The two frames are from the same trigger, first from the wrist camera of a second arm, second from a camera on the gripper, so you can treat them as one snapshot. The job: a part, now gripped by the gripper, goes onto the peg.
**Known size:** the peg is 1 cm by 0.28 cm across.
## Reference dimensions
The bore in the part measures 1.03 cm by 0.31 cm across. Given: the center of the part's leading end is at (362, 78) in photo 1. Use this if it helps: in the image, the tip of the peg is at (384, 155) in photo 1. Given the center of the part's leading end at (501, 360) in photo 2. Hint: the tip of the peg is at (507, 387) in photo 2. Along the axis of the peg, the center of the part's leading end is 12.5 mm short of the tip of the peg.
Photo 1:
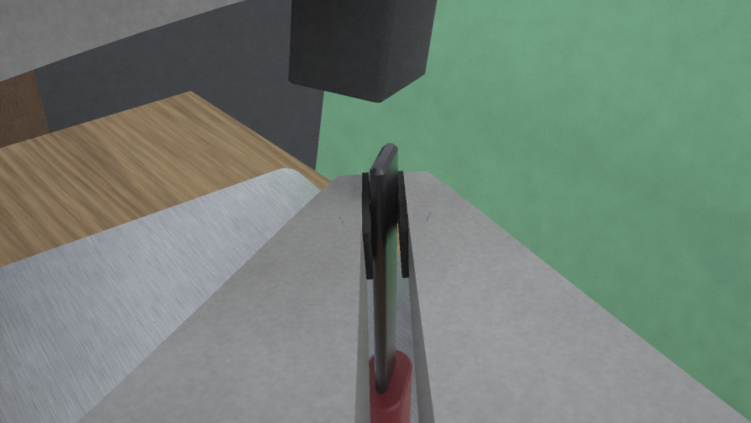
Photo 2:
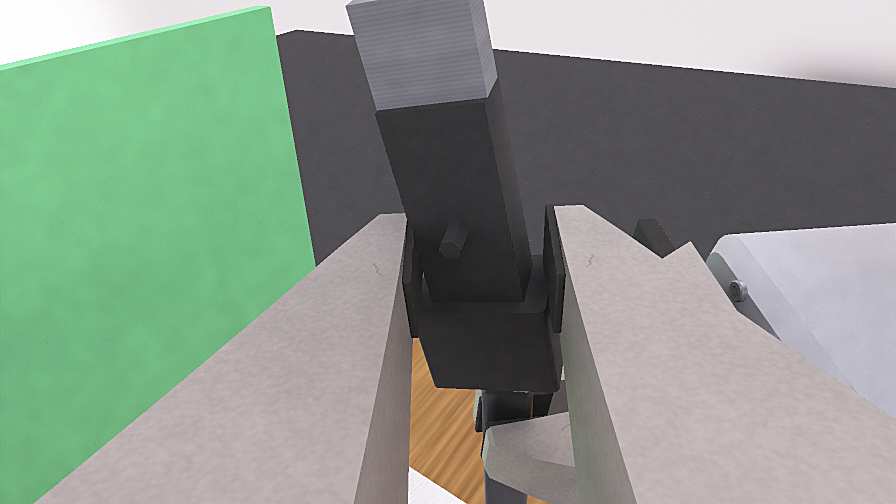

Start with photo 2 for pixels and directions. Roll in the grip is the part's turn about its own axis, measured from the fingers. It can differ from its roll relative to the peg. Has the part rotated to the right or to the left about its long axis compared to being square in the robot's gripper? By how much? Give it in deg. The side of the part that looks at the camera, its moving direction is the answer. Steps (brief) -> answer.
Across its leading end, its midline runs from (443, 358) to (563, 361)
Square in the fingers, that would run from (441, 369) to (563, 351)
So it's rolled about 13° to the left
So: Left, 13°
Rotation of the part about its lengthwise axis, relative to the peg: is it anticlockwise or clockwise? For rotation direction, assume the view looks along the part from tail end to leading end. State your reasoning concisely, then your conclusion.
Across its leading end, its midline runs from (443, 358) to (563, 361)
Matched to the peg, that would run from (442, 362) to (564, 357)
So it's rolled about 5° clockwise
So: Clockwise
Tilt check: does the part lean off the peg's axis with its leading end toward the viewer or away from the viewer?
Toward
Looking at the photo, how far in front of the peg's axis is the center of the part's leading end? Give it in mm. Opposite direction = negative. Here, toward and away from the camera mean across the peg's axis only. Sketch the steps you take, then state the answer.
Photo 2: leading end at (501, 360), peg at (507, 387)
Photo 1: leading end at (362, 78), peg at (384, 155)
Let g be the gap along the axis, d the offset away from photo 2's camera, and s the offset to the right in photo 2
s ≈ -1.0 mm
In photo 2 it looks 4.6 mm out along the axis: 0.6 g + 0.8 d + 0.01 s = 4.6
In photo 1 it looks 11.7 mm out along the axis: 0.86 g - 0.1 d - 0.5 s = 11.7
Solving: g = 12.6 mm, d = -3.7 mm
So: 3.7
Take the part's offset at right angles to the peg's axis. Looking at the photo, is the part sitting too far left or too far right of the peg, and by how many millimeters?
Too far left, 1.0 mm
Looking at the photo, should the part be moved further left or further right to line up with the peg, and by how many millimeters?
Further right, 1.0 mm
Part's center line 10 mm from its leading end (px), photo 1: (369, 8)
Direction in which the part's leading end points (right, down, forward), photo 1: [-0.12, 0.87, 0.47]
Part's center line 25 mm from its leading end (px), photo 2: (473, 244)
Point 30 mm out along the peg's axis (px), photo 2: (508, 273)
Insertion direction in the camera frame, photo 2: [0.05, 0.75, 0.66]
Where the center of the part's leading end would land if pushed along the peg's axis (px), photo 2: (501, 403)
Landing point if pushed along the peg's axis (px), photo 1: (364, 150)
